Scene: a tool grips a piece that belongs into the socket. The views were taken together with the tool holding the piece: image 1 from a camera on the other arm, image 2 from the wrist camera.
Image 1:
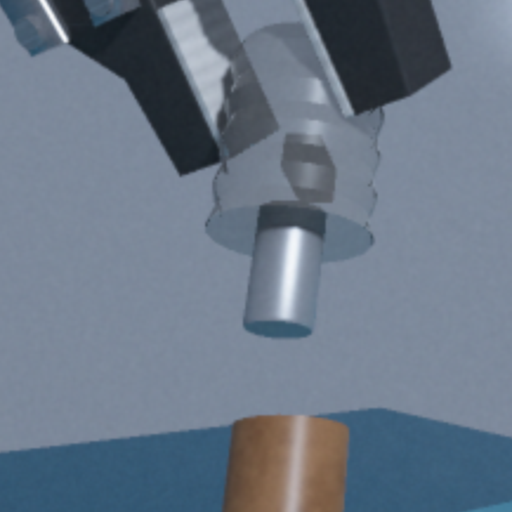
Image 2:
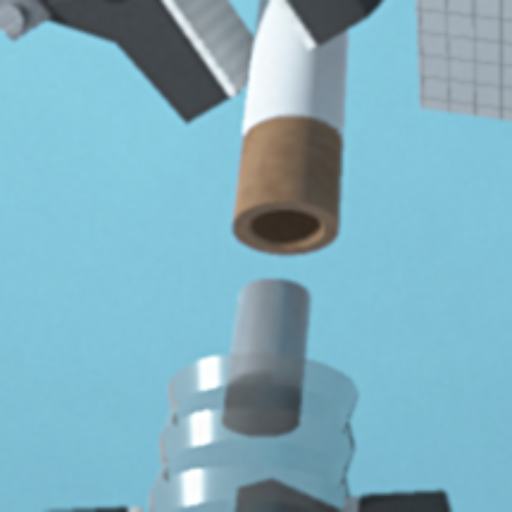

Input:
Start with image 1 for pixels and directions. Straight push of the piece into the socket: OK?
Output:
No. Move the piece 3 mm to the right and 3 mm further from the camera. Then slide it straight in.
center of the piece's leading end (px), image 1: (278, 329)
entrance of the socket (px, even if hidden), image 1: (291, 428)
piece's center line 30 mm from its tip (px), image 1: (307, 97)
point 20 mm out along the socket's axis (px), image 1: (307, 257)
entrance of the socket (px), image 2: (286, 229)
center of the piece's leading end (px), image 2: (275, 294)
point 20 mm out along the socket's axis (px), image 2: (272, 392)
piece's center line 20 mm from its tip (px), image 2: (254, 478)
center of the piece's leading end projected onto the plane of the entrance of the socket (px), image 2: (282, 214)
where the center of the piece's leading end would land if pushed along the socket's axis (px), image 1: (268, 422)
